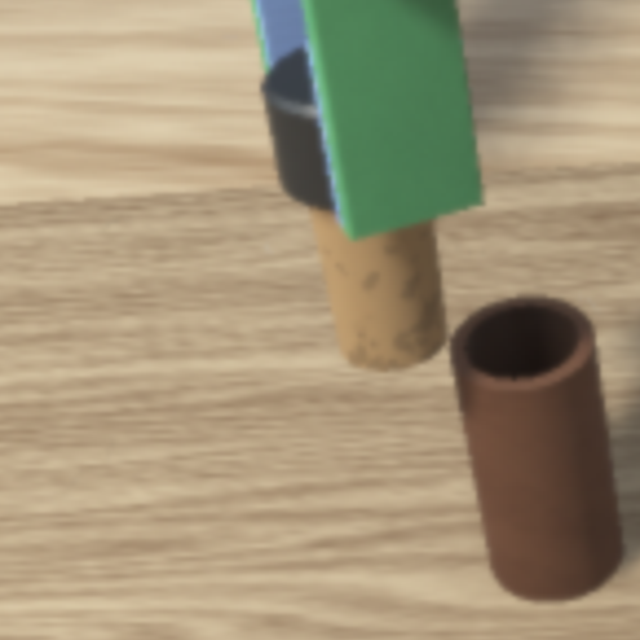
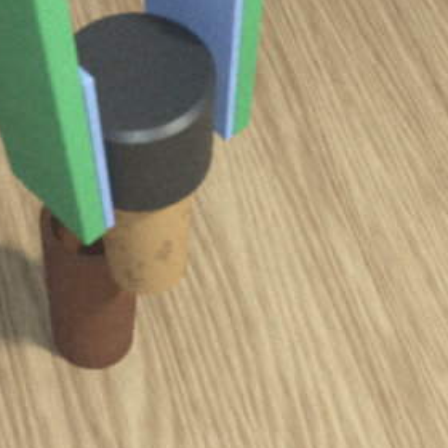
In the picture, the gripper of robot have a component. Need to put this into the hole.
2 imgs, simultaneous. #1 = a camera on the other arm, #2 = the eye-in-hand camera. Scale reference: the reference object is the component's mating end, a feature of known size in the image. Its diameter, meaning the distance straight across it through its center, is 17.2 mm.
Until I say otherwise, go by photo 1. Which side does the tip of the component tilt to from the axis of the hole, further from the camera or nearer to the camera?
Nearer
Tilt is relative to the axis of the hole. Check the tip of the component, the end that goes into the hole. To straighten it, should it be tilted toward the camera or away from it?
Away from it
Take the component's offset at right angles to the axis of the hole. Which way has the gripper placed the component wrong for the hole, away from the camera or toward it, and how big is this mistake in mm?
Toward the camera, 3.8 mm.
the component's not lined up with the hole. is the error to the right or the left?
to the left
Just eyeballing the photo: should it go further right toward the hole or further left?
It should go further right.
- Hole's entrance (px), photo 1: (522, 342)
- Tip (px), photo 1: (394, 341)
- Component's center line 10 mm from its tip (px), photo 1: (384, 285)
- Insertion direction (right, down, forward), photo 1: [0.05, 0.75, 0.66]
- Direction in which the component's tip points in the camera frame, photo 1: [0.04, 0.82, 0.56]
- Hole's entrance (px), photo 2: (91, 221)
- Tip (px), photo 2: (148, 260)
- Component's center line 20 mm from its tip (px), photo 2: (142, 192)
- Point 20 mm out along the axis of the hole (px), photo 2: (90, 152)
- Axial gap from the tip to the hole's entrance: 7.9 mm
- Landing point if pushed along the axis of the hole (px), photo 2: (145, 283)
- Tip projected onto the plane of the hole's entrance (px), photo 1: (402, 380)
